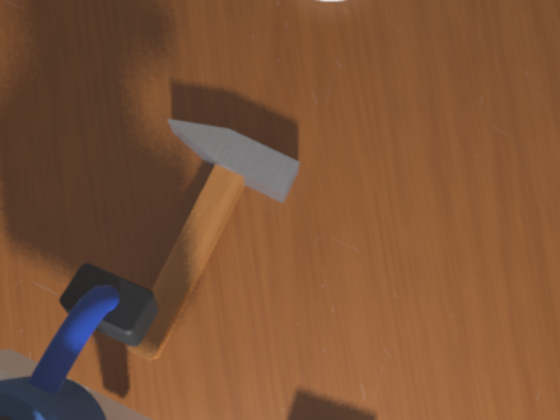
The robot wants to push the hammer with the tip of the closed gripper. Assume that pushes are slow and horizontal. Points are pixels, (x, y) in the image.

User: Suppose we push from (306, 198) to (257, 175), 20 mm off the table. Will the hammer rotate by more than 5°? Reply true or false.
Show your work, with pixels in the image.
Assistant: In the image, it goes mostly left.
The center of mass is at (237, 169).
The push's line passes through the center of mass.
Pushing left, through the center of mass, slides it with almost no turn.
Answer: false
